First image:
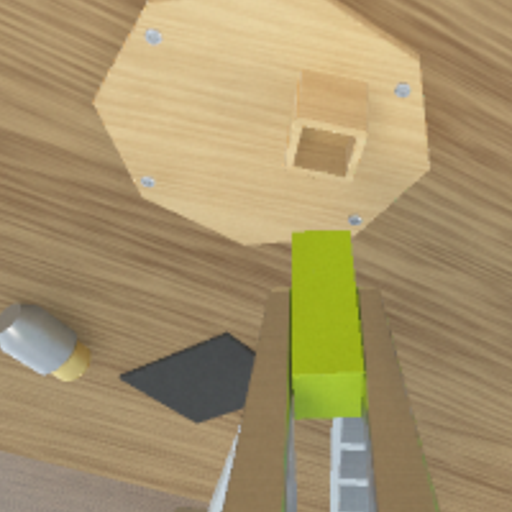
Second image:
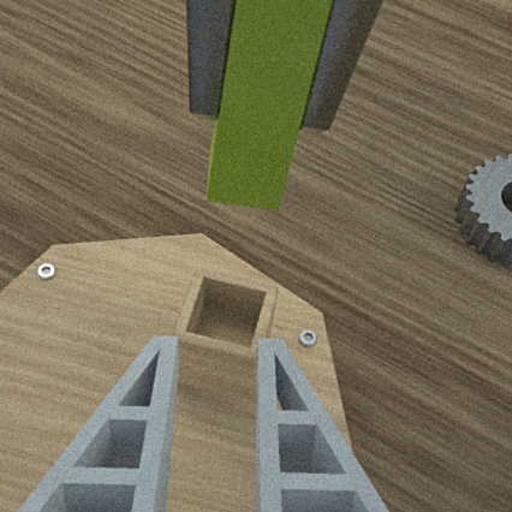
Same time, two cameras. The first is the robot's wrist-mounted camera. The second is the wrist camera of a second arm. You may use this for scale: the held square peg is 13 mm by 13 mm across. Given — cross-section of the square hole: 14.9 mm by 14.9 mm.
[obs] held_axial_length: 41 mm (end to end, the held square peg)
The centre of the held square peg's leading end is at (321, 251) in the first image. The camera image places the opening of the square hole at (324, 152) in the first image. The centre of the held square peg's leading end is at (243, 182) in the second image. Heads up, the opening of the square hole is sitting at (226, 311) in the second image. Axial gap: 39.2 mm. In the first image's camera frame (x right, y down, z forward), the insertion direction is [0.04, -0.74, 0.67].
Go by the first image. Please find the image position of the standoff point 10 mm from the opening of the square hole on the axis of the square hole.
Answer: (322, 178)
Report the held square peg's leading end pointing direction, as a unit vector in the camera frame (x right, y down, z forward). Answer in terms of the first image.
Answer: [-0.04, -0.63, 0.78]
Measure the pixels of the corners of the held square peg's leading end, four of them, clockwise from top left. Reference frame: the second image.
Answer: (209, 155), (277, 164), (278, 211), (206, 202)
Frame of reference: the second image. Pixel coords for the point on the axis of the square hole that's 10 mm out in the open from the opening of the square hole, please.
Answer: (228, 287)
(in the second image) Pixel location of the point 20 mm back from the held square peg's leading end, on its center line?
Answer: (261, 90)
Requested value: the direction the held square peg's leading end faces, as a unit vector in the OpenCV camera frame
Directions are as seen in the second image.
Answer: [-0.15, 0.61, 0.78]
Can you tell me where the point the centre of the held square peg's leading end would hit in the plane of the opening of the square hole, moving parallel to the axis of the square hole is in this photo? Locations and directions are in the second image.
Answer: (233, 294)
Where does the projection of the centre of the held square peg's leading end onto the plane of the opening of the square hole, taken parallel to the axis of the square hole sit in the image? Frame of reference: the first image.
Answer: (329, 140)
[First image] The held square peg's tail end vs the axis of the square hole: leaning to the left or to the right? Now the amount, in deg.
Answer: right, 4°
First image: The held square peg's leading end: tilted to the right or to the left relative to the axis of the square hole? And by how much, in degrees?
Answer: left, 4°
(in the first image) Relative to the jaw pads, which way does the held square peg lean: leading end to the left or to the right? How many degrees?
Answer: left, 1°
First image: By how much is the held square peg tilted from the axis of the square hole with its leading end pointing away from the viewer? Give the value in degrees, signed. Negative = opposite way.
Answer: +9
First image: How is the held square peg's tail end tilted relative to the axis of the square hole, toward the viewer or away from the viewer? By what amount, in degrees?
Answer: toward, 9°
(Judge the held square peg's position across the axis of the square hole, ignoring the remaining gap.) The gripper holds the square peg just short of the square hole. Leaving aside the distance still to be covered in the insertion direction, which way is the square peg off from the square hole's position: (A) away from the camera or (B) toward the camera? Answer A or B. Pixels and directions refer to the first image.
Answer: B
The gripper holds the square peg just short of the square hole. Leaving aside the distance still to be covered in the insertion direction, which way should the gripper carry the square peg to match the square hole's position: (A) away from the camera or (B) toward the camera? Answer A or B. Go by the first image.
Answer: A
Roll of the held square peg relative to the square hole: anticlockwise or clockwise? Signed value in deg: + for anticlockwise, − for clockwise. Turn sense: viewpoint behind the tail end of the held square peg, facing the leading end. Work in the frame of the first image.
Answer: +13
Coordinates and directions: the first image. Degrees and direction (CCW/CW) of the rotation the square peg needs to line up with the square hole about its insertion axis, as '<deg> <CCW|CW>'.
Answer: 13 CW
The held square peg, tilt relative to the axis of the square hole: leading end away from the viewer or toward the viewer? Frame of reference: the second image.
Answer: toward
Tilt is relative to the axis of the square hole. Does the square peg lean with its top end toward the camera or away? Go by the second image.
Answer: away
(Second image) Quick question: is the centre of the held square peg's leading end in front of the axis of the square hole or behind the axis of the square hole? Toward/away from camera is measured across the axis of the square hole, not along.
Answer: behind
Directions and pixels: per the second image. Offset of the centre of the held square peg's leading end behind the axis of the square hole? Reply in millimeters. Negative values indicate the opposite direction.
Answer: +4.5
